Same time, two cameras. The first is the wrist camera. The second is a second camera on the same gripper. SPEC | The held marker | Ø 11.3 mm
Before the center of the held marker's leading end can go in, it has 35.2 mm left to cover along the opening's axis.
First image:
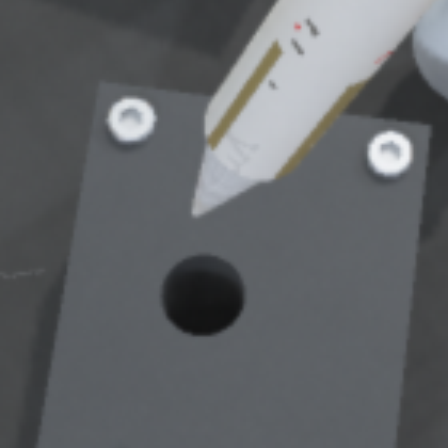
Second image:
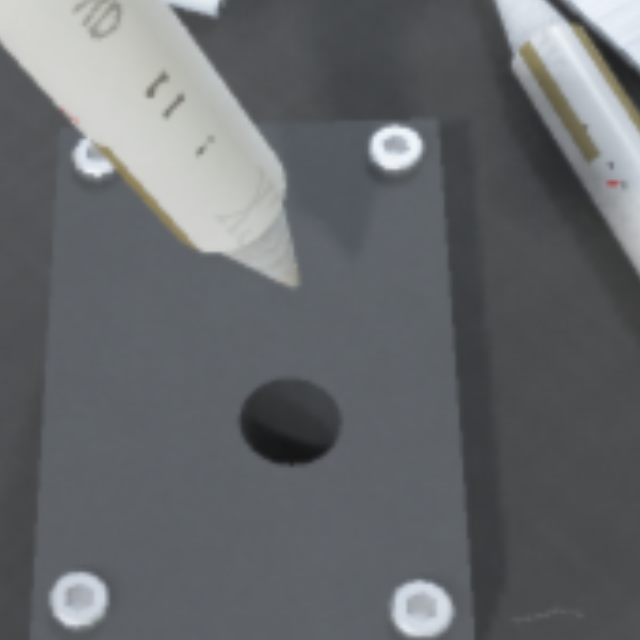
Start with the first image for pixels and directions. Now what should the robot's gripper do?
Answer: Swing the held marker's top 18° left and 9° down in the image, pivoting on its lower end. Shift the held marker 0.8 mm left and 2.9 mm down in the image. Then push it straight in.
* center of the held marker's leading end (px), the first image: (196, 211)
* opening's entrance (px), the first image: (203, 295)
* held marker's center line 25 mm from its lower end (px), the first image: (262, 123)
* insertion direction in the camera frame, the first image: [-0.12, 0.25, 0.96]
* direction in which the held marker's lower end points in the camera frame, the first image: [-0.43, 0.36, 0.83]
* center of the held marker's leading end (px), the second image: (294, 282)
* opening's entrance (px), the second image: (290, 421)
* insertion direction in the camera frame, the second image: [0.18, 0.51, 0.84]
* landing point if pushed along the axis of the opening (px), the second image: (286, 443)
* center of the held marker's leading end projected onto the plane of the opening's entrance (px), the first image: (209, 275)
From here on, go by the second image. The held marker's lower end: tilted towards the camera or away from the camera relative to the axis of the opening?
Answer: away
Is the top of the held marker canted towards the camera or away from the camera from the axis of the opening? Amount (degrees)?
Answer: 12° towards
